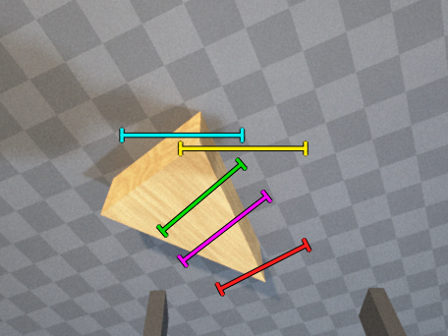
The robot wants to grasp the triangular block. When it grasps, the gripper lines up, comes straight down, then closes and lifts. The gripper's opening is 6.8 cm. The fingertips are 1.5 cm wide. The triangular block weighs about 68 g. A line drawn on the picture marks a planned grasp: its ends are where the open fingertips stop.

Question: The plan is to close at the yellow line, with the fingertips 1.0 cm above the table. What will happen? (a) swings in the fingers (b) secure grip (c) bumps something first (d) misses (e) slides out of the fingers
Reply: c
